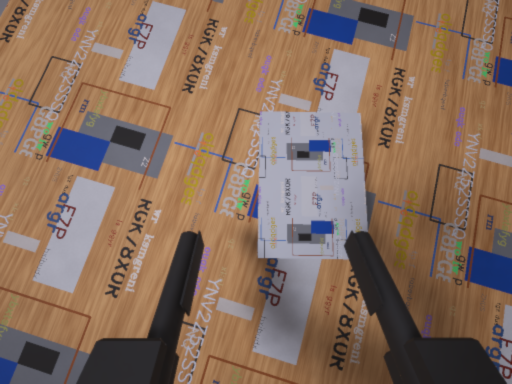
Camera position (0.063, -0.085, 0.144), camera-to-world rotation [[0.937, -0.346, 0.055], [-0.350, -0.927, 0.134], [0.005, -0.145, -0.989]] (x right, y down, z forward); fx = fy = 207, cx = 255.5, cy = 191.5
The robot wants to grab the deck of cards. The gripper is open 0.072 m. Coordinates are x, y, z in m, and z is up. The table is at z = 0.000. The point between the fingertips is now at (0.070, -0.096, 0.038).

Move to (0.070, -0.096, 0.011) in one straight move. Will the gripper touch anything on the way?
Yes.

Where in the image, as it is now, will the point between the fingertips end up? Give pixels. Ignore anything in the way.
(270, 234)

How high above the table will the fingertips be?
0.011 m
